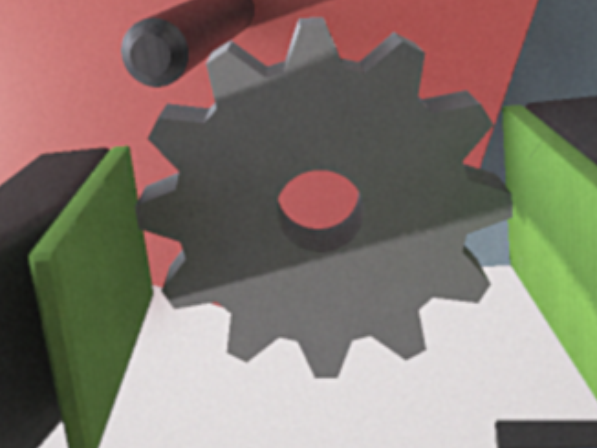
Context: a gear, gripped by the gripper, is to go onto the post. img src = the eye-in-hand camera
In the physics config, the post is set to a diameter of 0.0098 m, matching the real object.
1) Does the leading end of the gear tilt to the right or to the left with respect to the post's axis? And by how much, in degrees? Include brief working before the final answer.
Leading end at (317, 190)
10 mm back along its center line: (320, 220)
If it were straight, that would be at (308, 220)
The difference has a component of 12.7 px to the right
At about 8.86 px/mm, that's 12.7 / 8.86 = 1.4 mm
Its back end leans asin(1.4 / 10) = 8° that way, so its leading end points to the left
Answer: Left, 8°

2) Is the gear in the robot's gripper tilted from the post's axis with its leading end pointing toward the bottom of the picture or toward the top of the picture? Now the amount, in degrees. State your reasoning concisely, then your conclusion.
Leading end at (317, 190)
10 mm back along its center line: (320, 220)
If it were straight, that would be at (308, 220)
The difference has a component of 1.0 px toward the top of the picture
At about 8.22 px/mm, that's 1.0 / 8.22 = 0.1 mm
Its back end leans asin(0.1 / 10) = 1° that way, so its leading end points toward the bottom of the picture
Answer: Down, 1°

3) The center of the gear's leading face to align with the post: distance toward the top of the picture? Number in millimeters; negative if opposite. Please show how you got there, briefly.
Leading end at (317, 190), post at (150, 55)
Gap along the axis ≈ 6.5 mm
Pushed straight on, it lands at (323, 174)
Its miss has a component of 108.4 px toward the bottom of the picture
Scale that way ≈ 7.19 px/mm
Offset = 108.4 / 7.19 = 15.1 mm
Answer: +15.1
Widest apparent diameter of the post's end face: 43 px
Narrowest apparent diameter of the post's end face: 39 px
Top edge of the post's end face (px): (149, 34)
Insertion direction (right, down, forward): [0.22, -0.24, 0.94]
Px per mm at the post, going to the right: 7.1
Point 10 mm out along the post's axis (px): (124, 70)
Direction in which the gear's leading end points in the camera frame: [0.08, -0.24, 0.97]
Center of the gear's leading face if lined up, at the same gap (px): (134, 64)
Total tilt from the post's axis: 8°
